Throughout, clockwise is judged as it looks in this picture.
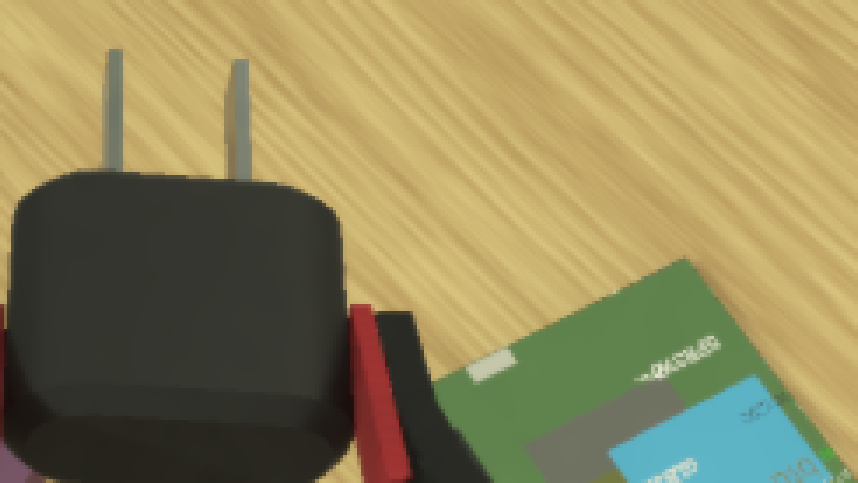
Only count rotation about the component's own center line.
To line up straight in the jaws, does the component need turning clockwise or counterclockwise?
Counterclockwise
